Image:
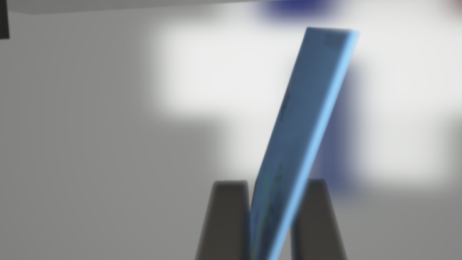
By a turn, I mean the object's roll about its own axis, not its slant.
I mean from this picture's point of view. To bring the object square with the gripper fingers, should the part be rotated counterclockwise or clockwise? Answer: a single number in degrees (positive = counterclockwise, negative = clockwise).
19

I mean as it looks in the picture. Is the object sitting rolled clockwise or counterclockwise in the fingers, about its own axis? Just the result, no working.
clockwise

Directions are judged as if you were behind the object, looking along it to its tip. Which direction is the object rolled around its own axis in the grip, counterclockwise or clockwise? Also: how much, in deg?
19 degrees clockwise

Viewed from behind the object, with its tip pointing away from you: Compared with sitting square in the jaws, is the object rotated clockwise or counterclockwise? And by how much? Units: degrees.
19 degrees clockwise
